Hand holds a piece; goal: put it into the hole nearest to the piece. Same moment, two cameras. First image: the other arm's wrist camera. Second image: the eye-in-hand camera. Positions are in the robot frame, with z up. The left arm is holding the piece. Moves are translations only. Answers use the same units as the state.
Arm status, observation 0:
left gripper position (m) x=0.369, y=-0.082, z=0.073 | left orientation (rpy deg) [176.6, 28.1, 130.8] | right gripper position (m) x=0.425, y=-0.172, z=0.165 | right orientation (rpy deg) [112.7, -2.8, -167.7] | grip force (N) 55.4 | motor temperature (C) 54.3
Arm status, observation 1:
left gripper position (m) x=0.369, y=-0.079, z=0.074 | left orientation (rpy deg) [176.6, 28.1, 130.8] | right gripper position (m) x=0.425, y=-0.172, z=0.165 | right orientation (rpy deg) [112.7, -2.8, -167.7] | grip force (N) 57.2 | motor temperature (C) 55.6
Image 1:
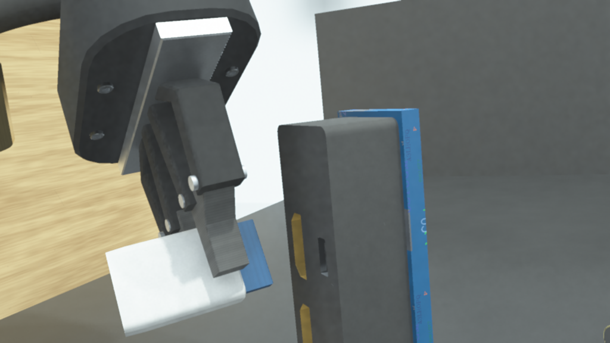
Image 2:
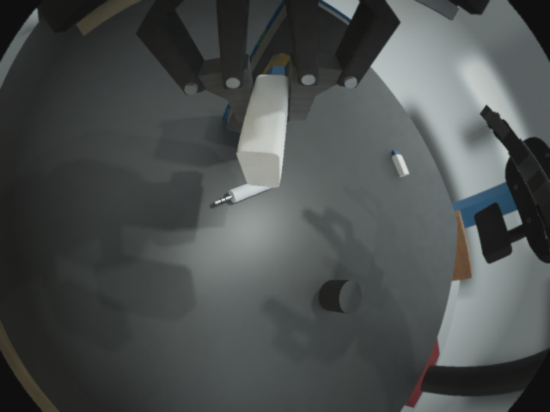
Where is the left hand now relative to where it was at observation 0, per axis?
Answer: x=0.000, y=0.003, z=0.001

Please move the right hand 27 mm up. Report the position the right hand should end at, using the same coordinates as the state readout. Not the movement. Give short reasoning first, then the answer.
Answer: Now at x=0.425, y=-0.172, z=0.165
Move by x=0.000, y=0.000, z=0.027
x: 0.425 + 0.000 = 0.425
y: -0.172 + 0.000 = -0.172
z: 0.165 + 0.027 = 0.192
Answer: x=0.425, y=-0.172, z=0.192

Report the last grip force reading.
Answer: 57.2 N
